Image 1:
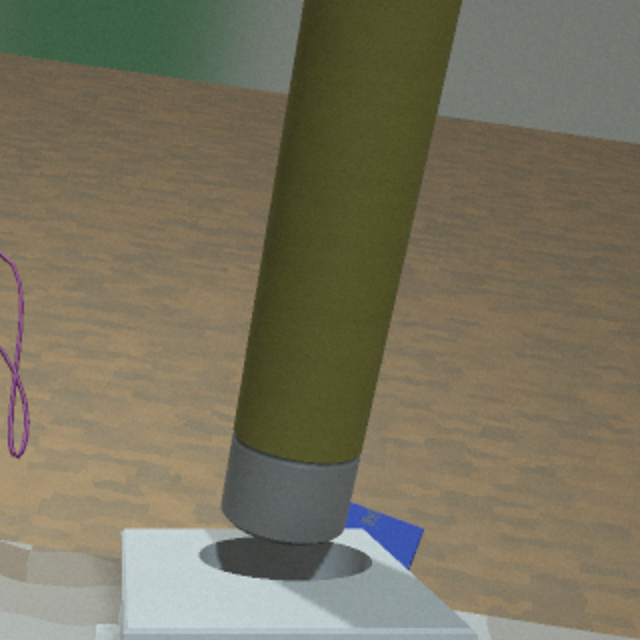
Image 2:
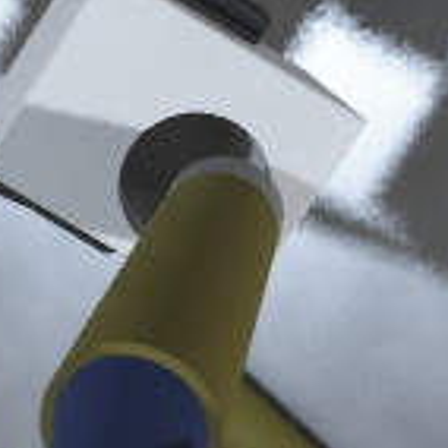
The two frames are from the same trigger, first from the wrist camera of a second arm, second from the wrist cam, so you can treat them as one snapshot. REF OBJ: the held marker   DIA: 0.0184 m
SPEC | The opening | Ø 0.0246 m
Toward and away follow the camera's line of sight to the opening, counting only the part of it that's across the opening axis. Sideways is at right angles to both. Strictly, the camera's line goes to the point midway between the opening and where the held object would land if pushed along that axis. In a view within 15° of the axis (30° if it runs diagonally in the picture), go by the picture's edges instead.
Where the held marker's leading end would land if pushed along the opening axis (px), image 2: (221, 204)
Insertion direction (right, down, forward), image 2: [0.10, -0.20, 0.98]
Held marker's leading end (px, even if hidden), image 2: (224, 210)
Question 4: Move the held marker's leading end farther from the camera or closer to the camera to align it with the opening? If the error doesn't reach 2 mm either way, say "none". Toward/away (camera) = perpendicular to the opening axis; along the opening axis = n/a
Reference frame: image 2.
Closer
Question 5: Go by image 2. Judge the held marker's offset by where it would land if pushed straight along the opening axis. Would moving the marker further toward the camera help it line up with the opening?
Yes
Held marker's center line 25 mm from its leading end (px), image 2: (207, 249)
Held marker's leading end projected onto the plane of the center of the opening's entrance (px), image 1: (280, 547)
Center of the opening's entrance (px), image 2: (194, 185)
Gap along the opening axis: 4 mm
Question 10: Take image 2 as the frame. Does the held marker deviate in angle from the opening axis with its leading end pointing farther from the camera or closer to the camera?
Farther
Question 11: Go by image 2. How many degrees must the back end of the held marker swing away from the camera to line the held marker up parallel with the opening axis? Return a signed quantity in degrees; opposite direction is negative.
7.9
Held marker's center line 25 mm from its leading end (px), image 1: (312, 358)
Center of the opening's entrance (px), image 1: (284, 556)
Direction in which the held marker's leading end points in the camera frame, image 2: [0.33, -0.17, 0.93]
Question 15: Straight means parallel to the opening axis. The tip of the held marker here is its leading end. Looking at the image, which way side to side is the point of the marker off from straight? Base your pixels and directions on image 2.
Right
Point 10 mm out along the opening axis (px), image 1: (286, 488)
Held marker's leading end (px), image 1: (281, 520)
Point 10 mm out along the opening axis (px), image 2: (202, 201)
